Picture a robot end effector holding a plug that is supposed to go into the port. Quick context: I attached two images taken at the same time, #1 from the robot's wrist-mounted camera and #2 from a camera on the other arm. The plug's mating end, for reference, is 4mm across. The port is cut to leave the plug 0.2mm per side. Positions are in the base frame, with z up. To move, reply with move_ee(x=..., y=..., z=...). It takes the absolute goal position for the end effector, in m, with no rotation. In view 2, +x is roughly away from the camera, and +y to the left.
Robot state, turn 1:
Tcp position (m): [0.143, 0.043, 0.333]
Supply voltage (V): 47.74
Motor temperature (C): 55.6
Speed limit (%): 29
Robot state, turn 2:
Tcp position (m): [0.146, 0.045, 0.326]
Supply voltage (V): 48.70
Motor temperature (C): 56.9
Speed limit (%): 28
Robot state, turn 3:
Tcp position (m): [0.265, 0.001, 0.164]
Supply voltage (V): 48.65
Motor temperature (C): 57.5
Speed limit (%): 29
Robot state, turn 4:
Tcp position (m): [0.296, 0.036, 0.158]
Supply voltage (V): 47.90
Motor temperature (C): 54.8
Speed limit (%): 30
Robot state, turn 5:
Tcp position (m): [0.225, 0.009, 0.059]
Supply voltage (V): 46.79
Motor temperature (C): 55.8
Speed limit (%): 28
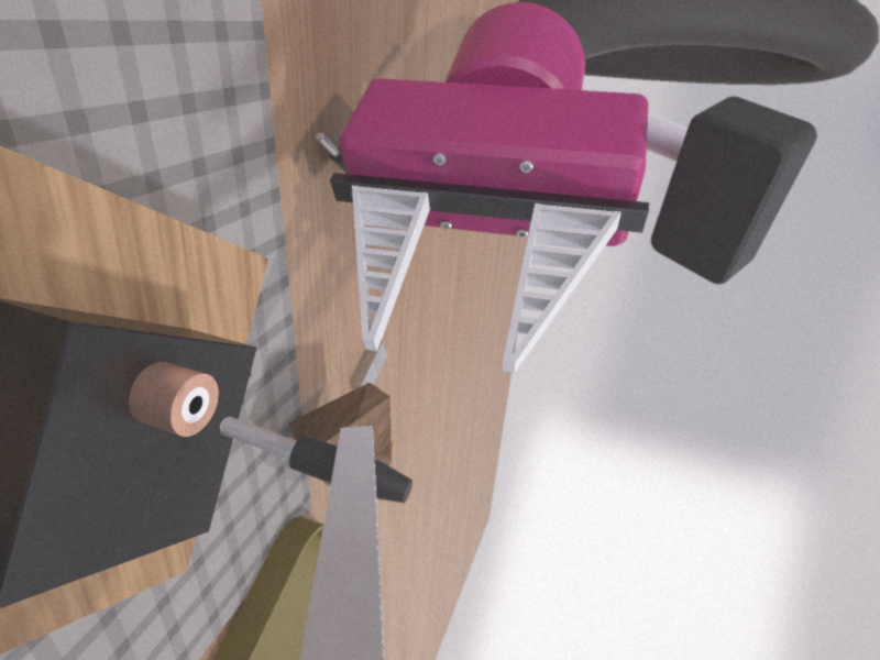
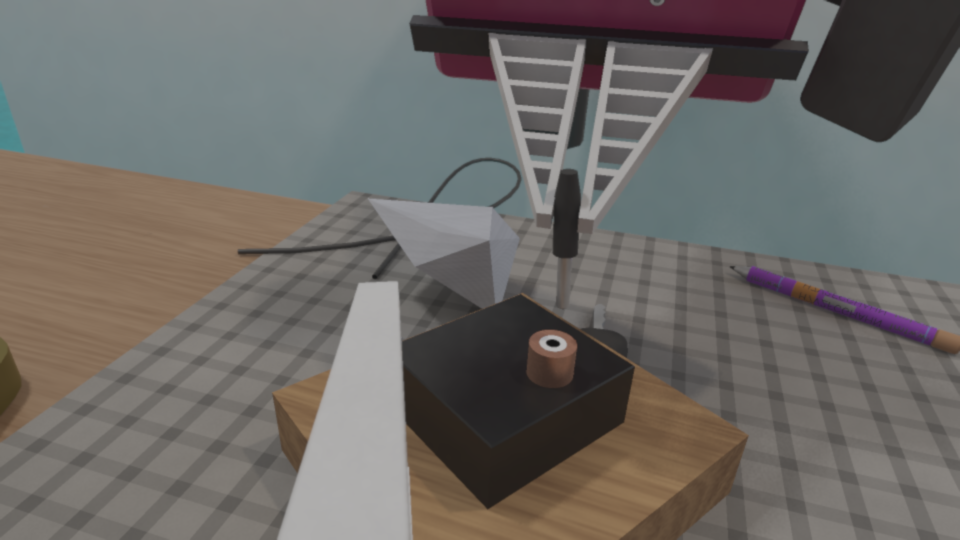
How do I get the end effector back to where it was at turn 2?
move_ee(x=0.146, y=0.045, z=0.326)

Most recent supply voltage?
46.79 V

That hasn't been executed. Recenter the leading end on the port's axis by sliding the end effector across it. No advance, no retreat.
move_ee(x=0.221, y=0.011, z=0.059)
